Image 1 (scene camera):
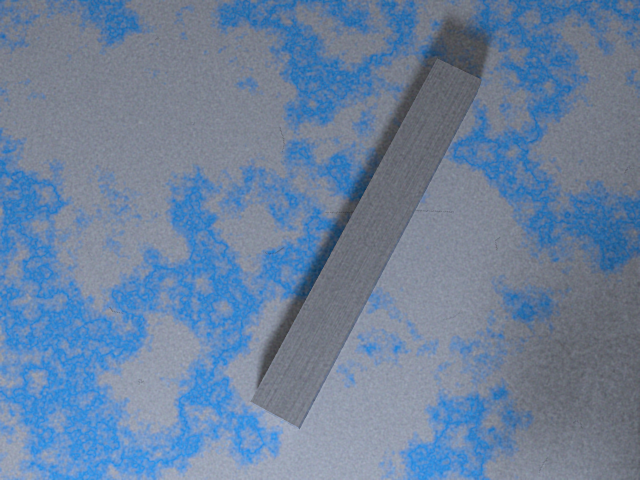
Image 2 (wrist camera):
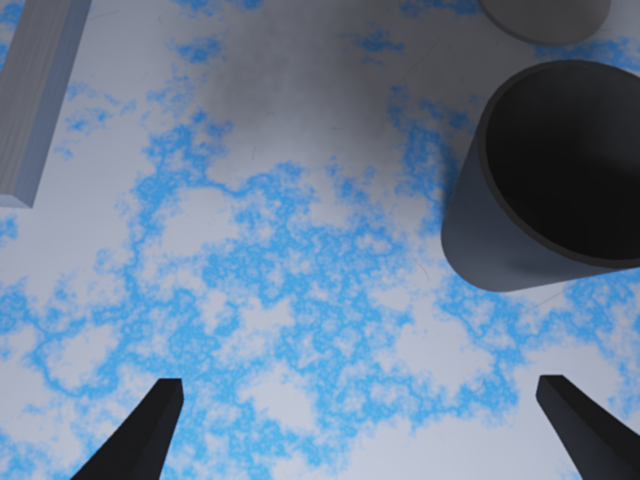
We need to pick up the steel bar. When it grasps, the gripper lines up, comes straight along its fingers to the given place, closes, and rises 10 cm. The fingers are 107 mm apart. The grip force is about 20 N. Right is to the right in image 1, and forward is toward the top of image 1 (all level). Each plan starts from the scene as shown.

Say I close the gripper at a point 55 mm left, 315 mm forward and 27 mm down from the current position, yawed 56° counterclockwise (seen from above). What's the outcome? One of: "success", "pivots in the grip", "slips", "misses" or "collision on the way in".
misses

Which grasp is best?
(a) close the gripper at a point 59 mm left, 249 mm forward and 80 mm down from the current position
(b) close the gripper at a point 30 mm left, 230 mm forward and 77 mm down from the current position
(a)

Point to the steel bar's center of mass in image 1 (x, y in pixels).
(370, 238)

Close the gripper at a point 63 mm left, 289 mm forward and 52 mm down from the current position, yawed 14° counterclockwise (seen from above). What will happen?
The fingers miss it, and close on air.

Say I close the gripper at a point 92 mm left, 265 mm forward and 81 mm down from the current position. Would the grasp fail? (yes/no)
no

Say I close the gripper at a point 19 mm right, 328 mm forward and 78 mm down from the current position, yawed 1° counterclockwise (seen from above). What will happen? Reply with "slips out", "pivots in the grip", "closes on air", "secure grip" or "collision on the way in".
collision on the way in

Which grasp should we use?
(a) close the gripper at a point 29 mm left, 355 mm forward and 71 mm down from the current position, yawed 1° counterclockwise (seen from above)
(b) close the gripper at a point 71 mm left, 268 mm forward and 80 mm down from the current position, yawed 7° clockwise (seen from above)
(b)

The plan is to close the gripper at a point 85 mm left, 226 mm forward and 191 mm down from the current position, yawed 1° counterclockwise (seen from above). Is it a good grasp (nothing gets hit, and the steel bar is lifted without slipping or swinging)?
No.

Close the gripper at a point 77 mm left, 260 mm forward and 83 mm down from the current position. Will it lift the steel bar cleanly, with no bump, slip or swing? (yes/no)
yes

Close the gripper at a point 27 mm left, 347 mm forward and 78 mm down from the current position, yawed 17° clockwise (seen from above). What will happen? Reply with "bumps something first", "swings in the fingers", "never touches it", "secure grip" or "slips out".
swings in the fingers

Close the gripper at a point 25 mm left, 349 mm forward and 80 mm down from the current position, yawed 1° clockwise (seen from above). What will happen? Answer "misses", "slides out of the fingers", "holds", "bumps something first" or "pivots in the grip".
pivots in the grip

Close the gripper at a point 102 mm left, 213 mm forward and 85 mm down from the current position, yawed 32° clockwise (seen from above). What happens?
It swings in the fingers, since they grip too far from its center of mass.
